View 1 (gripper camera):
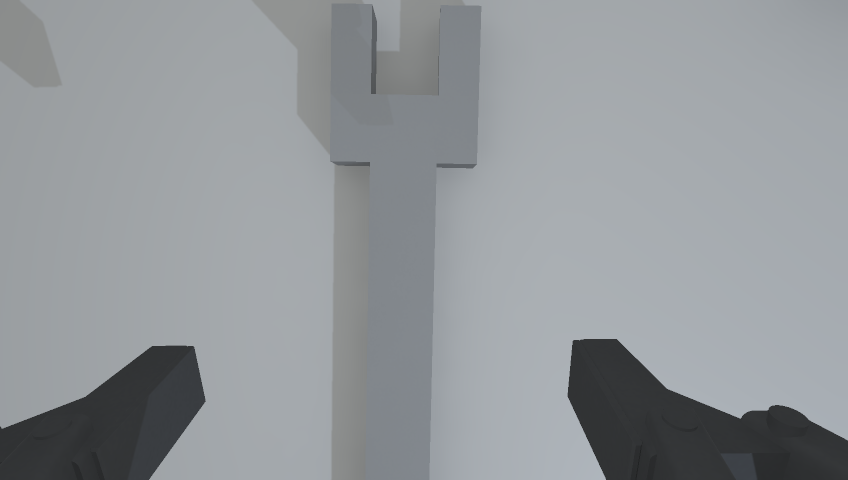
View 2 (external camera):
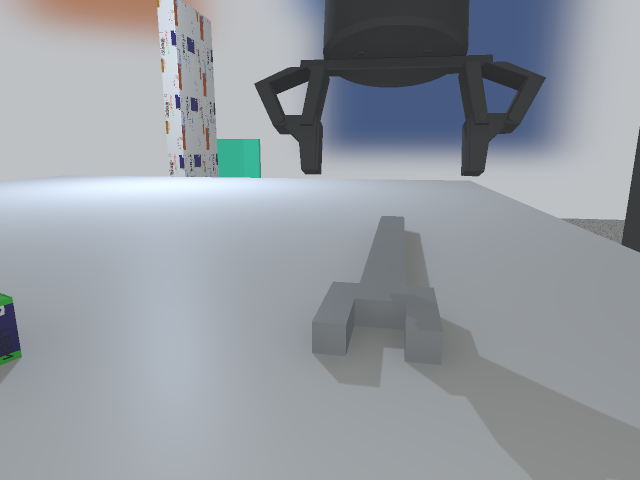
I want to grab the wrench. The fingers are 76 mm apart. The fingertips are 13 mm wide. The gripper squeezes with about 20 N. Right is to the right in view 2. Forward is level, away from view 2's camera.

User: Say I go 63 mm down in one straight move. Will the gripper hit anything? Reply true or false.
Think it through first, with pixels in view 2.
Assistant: Path of the gripper's tip: [389, 172] to [385, 285]
Height above the table: 59 mm to -4 mm
After 58 mm, a finger hits the table at [306, 271].
Answer: true
